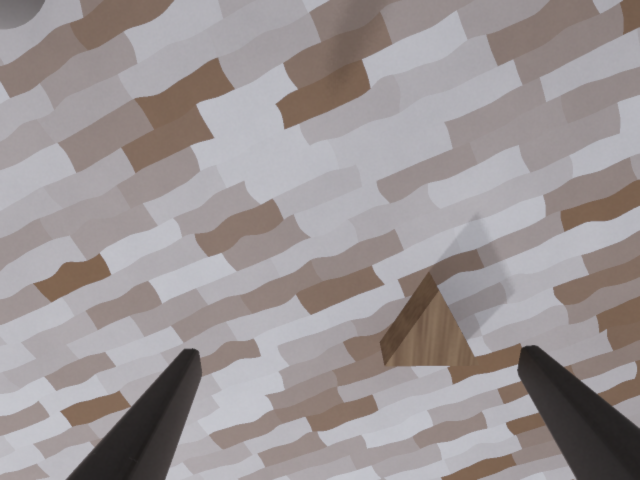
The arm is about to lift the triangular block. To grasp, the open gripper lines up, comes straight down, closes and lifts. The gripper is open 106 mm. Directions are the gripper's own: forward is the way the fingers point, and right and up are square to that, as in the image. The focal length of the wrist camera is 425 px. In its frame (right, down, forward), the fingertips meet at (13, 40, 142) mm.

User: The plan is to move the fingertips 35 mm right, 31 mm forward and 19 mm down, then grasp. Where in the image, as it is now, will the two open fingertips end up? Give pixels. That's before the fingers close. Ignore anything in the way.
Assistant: (310, 351) and (566, 349)

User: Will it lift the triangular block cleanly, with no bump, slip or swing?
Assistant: No.
